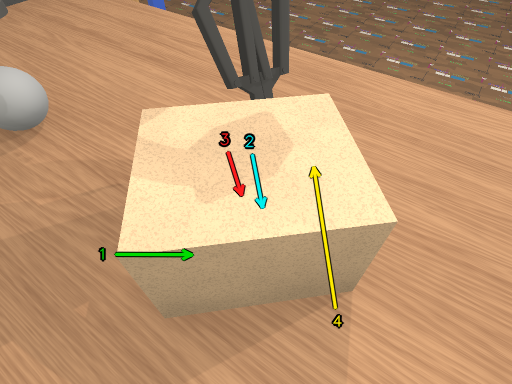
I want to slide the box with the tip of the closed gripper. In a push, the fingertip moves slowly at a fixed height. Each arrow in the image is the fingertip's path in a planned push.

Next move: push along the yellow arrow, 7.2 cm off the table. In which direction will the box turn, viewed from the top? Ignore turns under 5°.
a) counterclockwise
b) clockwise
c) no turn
a
